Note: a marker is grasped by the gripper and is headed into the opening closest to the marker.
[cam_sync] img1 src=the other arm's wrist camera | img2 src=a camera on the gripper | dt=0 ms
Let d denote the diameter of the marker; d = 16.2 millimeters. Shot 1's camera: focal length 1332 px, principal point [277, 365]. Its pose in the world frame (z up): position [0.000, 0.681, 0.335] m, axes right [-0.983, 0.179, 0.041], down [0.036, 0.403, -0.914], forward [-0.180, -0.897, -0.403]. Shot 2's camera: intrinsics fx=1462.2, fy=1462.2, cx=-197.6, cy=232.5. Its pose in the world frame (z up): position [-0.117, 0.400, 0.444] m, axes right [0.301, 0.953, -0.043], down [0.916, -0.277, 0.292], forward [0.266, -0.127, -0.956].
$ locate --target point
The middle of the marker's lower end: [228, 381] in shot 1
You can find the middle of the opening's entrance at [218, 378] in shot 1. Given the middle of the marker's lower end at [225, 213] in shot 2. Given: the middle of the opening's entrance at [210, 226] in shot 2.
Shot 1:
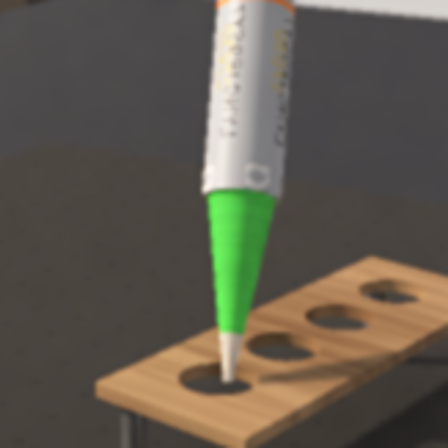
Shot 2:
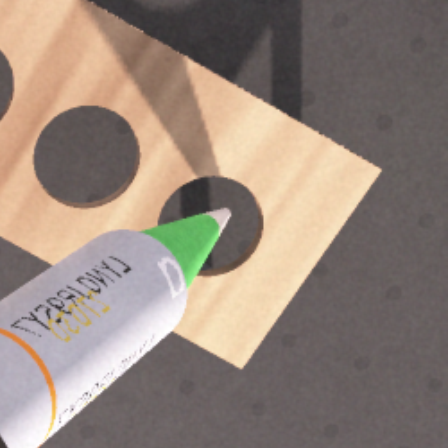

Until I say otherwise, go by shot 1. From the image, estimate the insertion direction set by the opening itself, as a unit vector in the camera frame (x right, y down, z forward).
[-0.04, 0.91, 0.40]

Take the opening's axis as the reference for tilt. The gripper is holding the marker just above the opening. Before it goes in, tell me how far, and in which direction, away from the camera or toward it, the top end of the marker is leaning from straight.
32 degrees, away from the camera

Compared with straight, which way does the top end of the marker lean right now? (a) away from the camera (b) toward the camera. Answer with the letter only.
a

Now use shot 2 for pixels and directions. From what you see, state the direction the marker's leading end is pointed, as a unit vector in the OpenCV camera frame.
[0.57, -0.27, 0.78]

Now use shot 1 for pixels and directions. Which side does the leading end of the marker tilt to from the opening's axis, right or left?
left

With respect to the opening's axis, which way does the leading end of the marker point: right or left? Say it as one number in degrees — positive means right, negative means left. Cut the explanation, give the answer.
-3

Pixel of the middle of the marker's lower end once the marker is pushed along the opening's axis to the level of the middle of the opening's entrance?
[228, 384]

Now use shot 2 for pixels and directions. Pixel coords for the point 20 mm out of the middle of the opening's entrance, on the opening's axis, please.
[241, 266]

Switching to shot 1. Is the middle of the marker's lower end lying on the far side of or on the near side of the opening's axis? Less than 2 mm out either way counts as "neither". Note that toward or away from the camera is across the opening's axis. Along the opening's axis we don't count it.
near side

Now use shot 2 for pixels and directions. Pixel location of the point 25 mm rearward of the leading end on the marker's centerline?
[166, 258]

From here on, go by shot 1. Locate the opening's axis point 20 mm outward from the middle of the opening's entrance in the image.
[220, 287]

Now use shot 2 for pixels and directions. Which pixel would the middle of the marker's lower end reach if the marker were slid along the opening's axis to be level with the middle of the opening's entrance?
[224, 211]
